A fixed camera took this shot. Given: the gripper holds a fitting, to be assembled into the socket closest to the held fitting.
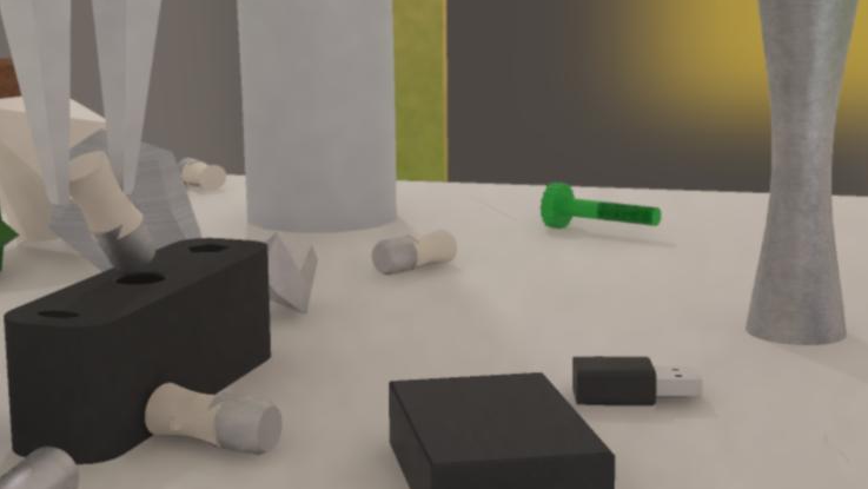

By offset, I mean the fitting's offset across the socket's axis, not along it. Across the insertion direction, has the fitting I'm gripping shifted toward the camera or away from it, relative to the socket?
It has shifted away from the camera.
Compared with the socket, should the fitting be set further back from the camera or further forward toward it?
Further forward
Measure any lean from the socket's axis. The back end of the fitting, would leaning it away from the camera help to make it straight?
Yes
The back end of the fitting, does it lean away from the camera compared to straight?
No
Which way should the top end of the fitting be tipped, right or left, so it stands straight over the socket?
It should be tipped right.
